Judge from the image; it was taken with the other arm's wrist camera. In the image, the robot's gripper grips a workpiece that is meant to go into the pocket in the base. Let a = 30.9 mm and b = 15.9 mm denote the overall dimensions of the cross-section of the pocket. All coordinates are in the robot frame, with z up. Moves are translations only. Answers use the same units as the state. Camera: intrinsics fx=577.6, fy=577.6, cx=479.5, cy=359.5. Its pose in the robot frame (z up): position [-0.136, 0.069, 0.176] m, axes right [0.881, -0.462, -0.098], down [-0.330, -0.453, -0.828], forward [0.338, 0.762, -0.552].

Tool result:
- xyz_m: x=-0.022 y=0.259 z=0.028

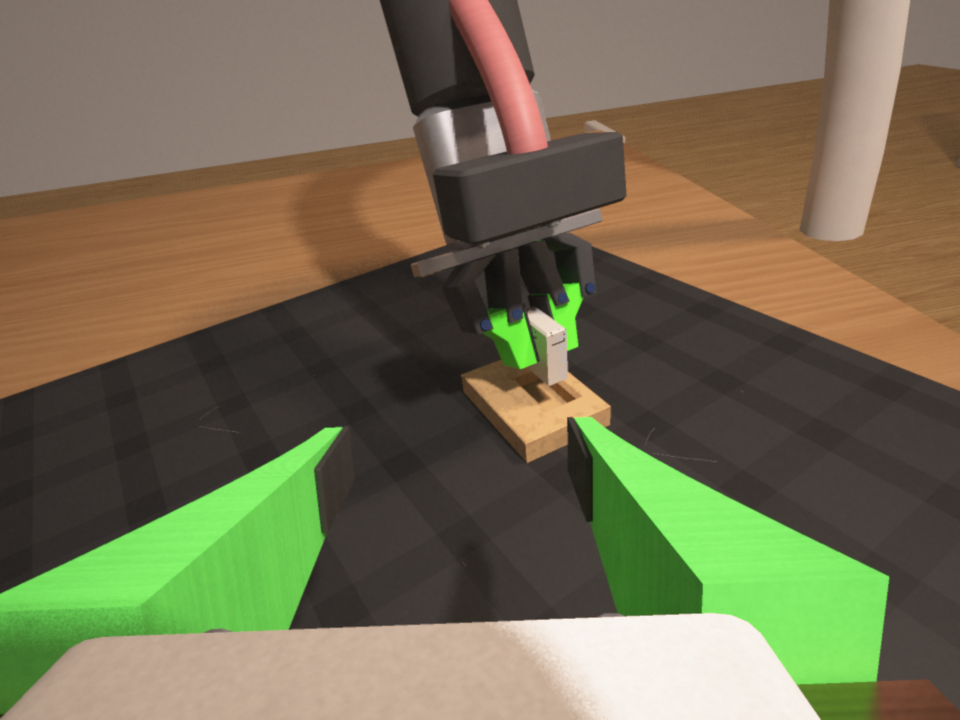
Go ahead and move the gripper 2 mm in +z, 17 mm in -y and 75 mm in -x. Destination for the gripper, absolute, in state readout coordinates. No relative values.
x=-0.097 y=0.242 z=0.030
